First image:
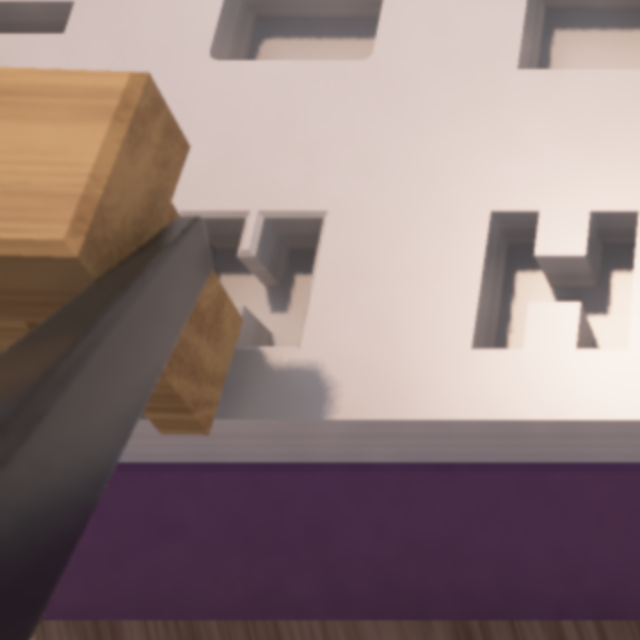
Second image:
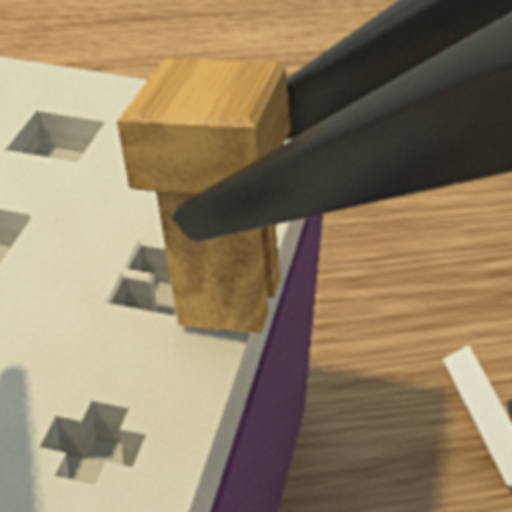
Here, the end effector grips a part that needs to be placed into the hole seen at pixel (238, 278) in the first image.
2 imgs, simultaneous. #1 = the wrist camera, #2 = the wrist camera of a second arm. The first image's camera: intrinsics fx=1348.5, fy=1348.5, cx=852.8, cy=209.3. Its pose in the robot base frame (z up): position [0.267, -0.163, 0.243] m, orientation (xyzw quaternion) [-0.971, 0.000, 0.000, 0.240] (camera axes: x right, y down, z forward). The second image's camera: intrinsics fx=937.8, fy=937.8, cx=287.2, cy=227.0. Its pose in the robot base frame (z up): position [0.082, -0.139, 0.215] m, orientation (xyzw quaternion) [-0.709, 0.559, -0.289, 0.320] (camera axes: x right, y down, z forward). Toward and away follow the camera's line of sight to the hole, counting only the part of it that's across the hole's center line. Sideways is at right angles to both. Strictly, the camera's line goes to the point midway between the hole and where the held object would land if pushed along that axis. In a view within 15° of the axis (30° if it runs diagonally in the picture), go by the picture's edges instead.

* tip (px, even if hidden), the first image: (162, 377)
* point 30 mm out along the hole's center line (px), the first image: (109, 144)
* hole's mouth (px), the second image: (169, 278)
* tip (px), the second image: (231, 305)
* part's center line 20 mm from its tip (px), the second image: (218, 205)
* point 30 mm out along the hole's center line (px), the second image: (164, 134)
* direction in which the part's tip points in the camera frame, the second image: [0.06, 0.83, 0.56]
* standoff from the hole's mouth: 0.0014 m
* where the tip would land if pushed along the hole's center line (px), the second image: (231, 311)
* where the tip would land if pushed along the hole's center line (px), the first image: (168, 381)
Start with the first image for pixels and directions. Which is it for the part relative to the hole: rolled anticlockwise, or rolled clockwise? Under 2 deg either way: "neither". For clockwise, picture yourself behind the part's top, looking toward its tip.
neither
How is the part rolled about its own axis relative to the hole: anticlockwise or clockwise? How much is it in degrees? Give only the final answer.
0 deg
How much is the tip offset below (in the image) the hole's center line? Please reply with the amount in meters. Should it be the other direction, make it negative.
+0.0128
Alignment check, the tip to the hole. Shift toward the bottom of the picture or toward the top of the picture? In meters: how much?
up, 0.0128 m
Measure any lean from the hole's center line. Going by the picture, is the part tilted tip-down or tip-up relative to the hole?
tip-down
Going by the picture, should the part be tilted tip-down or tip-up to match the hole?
tip-up
